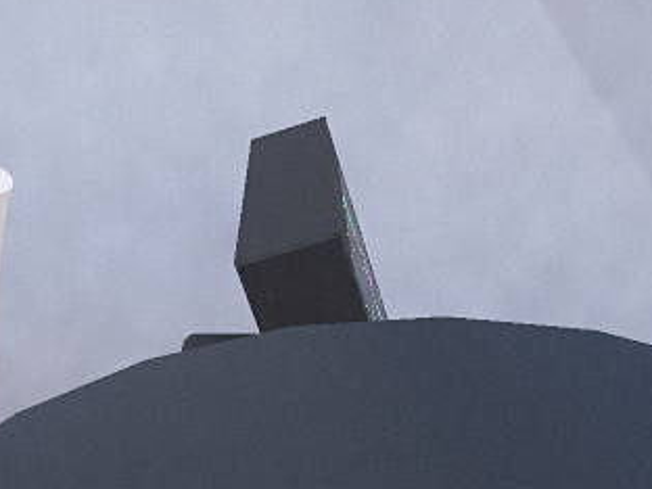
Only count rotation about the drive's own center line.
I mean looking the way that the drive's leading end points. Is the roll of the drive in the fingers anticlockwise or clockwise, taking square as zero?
anticlockwise

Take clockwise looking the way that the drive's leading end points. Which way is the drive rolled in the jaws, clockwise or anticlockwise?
anticlockwise

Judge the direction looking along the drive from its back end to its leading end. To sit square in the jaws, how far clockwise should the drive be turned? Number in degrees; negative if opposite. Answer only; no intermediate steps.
19
